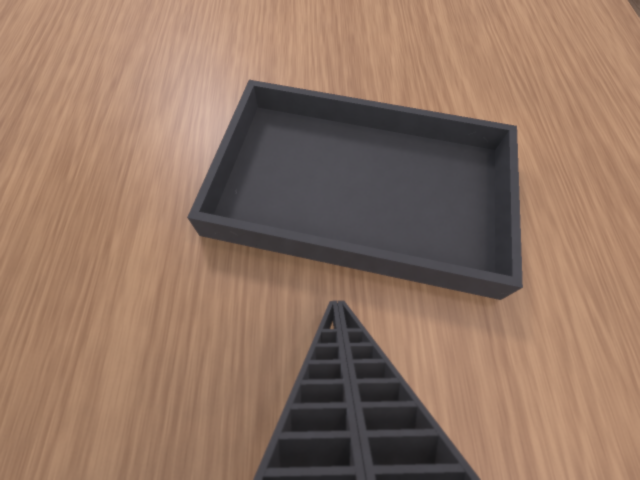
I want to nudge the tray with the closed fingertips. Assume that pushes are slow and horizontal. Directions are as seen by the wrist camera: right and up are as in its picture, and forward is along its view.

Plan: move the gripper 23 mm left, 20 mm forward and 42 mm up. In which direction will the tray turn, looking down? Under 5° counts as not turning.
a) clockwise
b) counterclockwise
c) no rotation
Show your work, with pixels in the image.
The push goes from (337, 309) to (285, 211).
In the image, it goes mostly up.
The center of mass is at (361, 183). Projected to the push's height, it's at (363, 176).
The push's line passes left of the center of mass.
Pushing up, left of the center of mass, turns it clockwise.
Answer: a

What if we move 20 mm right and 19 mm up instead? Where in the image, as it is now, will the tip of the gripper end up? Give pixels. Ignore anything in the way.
(384, 263)
